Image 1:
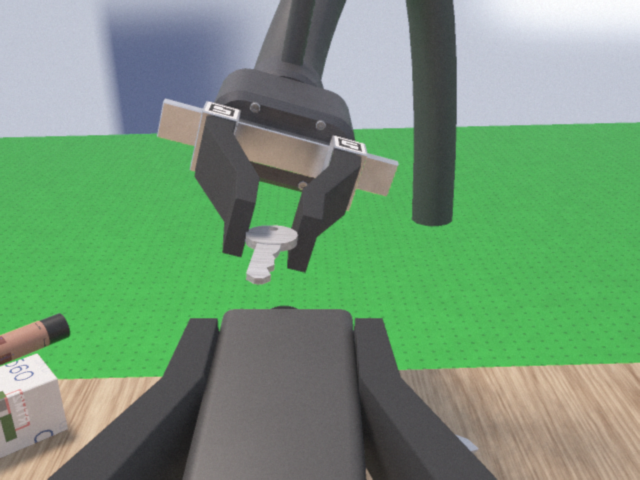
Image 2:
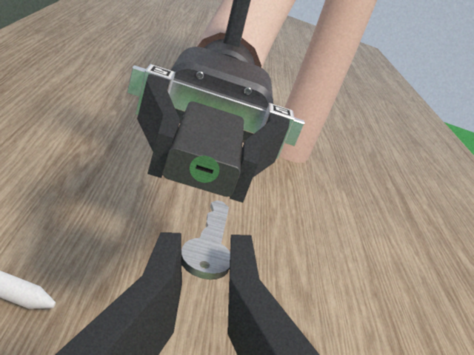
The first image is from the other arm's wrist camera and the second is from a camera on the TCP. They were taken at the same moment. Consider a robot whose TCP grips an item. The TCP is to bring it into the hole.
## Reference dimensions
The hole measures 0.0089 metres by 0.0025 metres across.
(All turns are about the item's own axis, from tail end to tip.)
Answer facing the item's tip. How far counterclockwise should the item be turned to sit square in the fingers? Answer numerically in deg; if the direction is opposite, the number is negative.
-13
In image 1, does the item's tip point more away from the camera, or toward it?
toward
